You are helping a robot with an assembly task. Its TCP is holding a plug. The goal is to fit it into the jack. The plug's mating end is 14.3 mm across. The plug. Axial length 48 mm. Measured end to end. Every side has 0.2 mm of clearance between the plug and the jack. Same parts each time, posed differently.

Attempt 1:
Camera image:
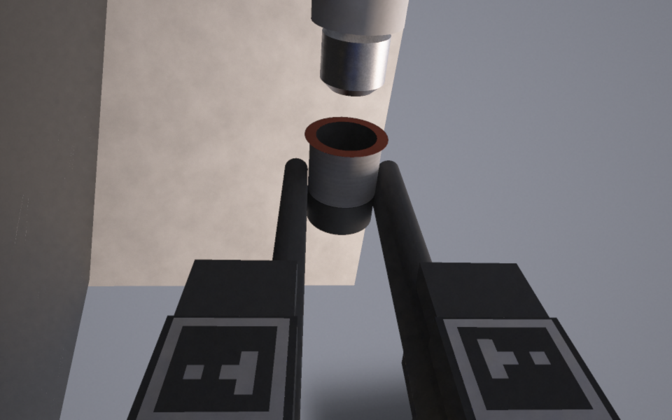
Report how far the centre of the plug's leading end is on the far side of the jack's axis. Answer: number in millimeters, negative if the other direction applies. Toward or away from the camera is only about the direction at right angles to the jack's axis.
0.0

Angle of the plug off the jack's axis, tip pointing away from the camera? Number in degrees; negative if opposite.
0

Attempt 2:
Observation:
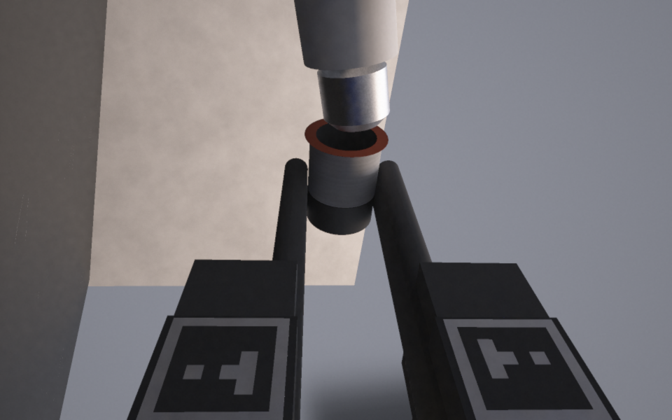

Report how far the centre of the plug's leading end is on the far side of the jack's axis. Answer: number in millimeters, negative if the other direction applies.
-6.5

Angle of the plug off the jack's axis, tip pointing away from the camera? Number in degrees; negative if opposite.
-5

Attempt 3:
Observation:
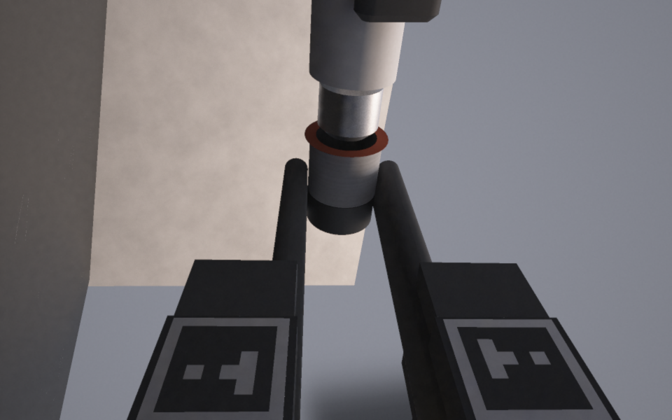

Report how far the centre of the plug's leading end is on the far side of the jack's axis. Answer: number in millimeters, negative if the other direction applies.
0.0

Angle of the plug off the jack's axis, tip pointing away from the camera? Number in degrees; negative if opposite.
0

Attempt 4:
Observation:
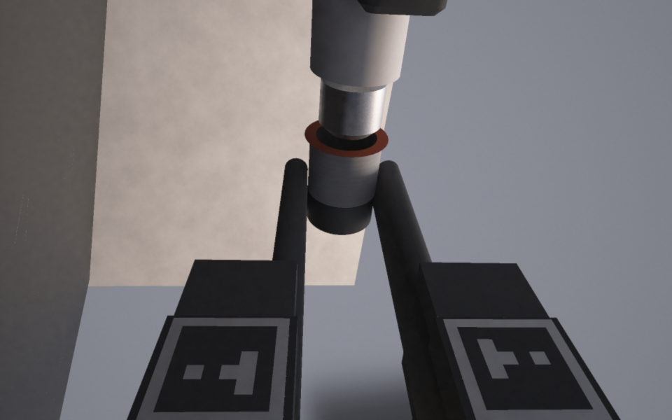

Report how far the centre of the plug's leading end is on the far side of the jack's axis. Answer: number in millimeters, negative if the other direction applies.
-2.8

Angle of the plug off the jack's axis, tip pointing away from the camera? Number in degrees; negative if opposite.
0

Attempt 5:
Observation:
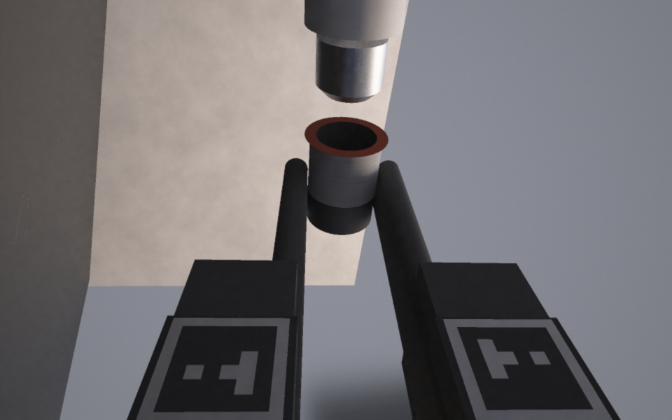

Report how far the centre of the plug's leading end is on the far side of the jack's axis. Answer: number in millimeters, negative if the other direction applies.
-4.2

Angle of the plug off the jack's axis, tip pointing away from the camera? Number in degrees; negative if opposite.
1

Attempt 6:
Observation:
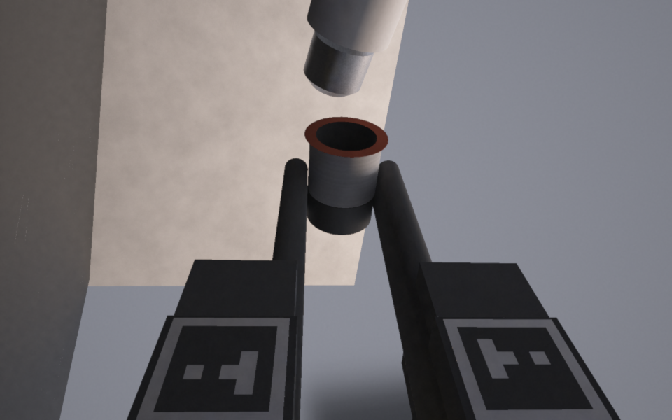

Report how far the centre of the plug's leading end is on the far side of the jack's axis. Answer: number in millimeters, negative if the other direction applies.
8.4

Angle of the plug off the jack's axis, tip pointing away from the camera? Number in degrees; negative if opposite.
6

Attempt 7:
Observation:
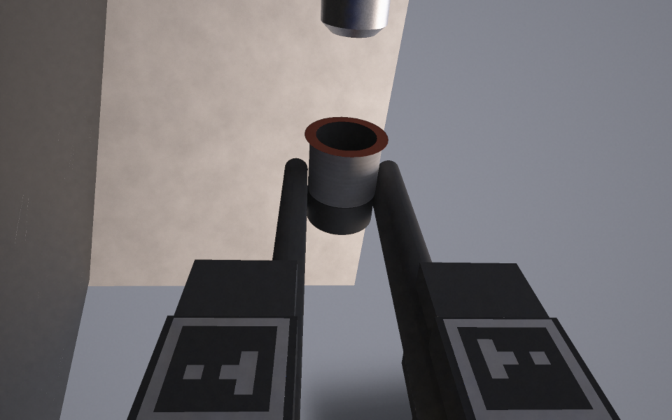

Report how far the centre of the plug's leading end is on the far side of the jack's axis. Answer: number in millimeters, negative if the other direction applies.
4.2

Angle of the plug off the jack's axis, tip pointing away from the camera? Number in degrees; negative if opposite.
-2
